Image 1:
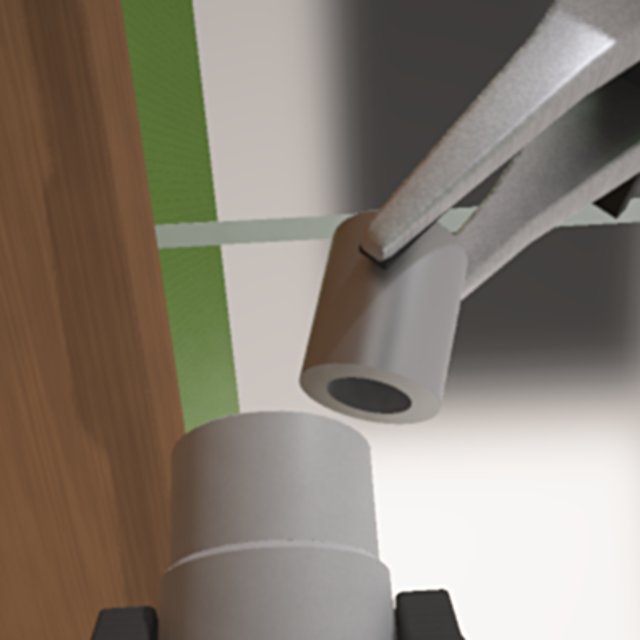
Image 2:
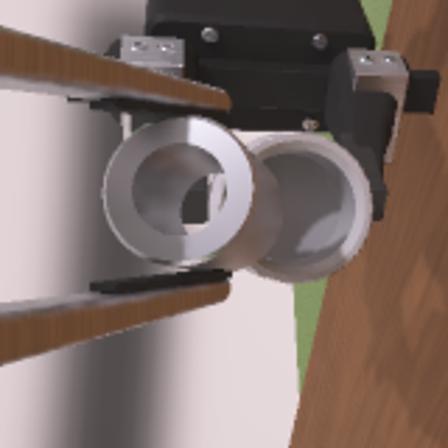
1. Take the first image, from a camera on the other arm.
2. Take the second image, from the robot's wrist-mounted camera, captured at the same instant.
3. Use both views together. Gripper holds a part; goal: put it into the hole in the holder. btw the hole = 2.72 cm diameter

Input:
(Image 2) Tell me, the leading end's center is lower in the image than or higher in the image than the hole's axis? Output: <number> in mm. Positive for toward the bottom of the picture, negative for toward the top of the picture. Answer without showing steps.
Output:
0.3
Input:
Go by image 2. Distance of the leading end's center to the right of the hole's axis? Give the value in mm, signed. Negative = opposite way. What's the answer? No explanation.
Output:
-18.1
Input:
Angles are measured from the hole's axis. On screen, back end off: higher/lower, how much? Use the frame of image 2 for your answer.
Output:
Higher, 8°
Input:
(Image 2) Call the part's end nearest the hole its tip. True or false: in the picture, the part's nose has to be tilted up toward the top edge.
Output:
True
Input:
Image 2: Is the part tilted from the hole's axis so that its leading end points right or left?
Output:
right
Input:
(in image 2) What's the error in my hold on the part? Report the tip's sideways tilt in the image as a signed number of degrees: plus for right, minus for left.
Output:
15°
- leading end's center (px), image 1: (369, 396)
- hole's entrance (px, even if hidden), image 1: (272, 457)
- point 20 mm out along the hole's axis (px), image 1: (269, 360)
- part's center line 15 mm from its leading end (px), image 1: (384, 323)
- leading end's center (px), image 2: (220, 210)
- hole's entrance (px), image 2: (299, 208)
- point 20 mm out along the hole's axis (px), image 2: (313, 209)
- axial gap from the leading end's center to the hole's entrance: 11.5 mm
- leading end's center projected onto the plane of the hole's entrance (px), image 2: (217, 209)
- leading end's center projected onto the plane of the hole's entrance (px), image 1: (374, 453)
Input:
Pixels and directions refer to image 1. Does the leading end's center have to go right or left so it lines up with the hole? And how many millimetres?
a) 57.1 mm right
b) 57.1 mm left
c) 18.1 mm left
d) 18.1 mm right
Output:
c
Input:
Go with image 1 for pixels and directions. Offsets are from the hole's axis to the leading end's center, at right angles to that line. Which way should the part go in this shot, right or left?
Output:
It should go left.
